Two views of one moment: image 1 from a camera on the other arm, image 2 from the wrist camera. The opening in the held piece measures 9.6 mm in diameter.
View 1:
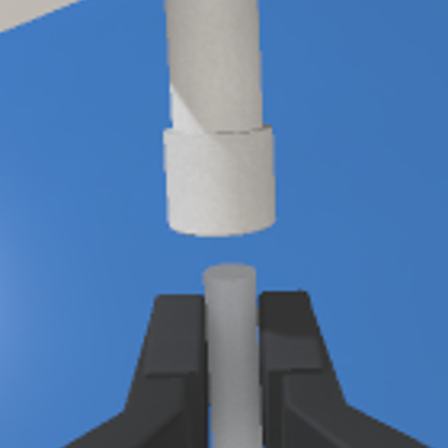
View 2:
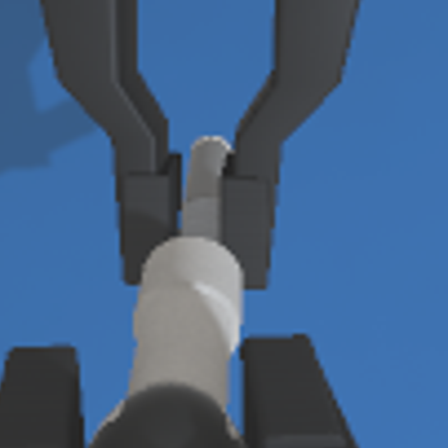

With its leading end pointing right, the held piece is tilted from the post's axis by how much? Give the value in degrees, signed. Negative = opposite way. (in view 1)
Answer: 0.0

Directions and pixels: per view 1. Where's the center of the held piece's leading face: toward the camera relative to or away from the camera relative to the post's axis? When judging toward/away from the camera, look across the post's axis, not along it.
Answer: toward

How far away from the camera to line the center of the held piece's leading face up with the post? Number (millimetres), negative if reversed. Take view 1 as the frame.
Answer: 12
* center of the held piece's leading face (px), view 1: (222, 223)
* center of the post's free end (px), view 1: (229, 271)
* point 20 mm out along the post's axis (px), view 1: (223, 156)
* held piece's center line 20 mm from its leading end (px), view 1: (216, 91)
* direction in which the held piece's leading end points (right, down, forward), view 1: [0.05, 0.99, 0.15]
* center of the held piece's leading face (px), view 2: (192, 279)
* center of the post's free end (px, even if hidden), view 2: (193, 303)
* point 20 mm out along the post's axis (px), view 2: (185, 368)
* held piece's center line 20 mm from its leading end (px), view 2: (183, 347)
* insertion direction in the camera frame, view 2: [0.12, -0.39, 0.91]
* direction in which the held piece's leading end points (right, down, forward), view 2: [0.12, -0.39, 0.91]
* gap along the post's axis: 11 mm
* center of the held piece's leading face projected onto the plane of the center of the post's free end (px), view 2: (196, 246)
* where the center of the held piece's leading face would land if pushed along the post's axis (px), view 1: (226, 294)
